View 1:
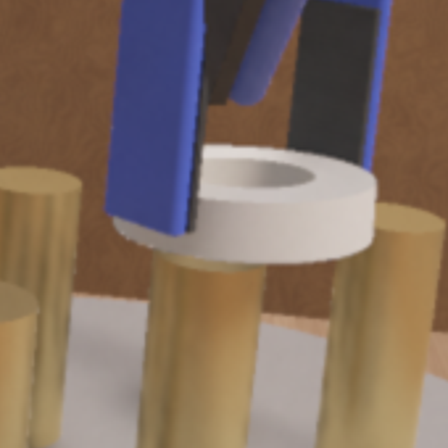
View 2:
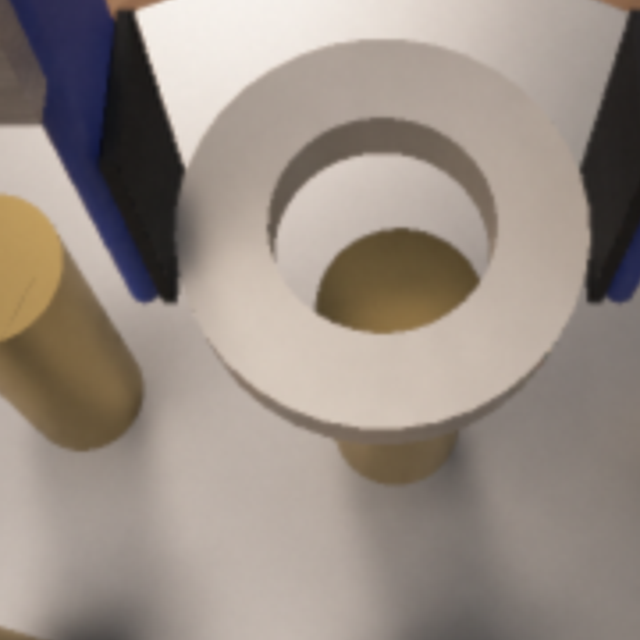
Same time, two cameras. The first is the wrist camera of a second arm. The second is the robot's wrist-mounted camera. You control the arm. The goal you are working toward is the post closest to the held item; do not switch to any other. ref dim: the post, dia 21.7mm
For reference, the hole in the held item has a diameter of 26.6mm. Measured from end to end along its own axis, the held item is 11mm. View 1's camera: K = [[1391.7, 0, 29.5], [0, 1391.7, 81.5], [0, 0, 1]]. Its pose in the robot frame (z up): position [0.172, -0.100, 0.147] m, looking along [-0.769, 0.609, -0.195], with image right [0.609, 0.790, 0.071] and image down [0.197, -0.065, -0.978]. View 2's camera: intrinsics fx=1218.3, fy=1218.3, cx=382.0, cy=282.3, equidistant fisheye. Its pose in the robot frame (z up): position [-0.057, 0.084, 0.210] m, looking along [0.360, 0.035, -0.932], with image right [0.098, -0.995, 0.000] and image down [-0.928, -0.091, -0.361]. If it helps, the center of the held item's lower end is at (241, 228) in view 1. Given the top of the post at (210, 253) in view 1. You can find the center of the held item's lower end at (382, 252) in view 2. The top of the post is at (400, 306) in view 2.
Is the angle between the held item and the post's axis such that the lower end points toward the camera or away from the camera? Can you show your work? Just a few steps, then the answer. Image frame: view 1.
If it were straight, the held item would be seen about 74° from end-on
It's seen about 76° from end-on
Its top leans 76 - 74 = 2° away from the camera, so its lower end points toward the camera
Answer: Toward
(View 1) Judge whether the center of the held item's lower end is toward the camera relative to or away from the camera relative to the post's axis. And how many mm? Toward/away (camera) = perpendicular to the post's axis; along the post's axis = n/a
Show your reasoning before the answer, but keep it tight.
View 1: lower end at (241, 228), post at (210, 253)
View 2: lower end at (382, 252), post at (400, 306)
Let g be the gap along the axis, d the offset away from view 1's camera, and s the offset to the right in view 1
s ≈ 5.3 mm
In view 1 it looks 5.3 mm out along the axis: 0.95 g + 0.3 d = 5.3
In view 2 it looks -2.6 mm across the axis (right is positive): -0.77 d - 0.64 s = -2.6
Solving: g = 5.9 mm, d = -1.0 mm
Answer: Toward, 1.0 mm
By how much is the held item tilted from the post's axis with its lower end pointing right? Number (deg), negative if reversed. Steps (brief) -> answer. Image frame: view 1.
Lower end at (241, 228)
10 mm back along its center line: (243, 176)
If it were straight, that would be at (246, 177)
The difference has a component of 3.0 px left
At about 5.41 px/mm, that's 3.0 / 5.41 = 0.6 mm
Its top leans asin(0.6 / 10) = 3° that way, so its lower end points right
Answer: 3
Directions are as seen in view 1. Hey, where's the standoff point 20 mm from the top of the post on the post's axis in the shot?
(220, 151)
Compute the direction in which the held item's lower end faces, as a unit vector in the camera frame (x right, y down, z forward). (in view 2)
[0.00, 0.30, 0.95]
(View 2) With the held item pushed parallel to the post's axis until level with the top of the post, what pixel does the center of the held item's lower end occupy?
(382, 270)
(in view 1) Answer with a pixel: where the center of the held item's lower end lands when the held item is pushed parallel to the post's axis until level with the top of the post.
(238, 258)
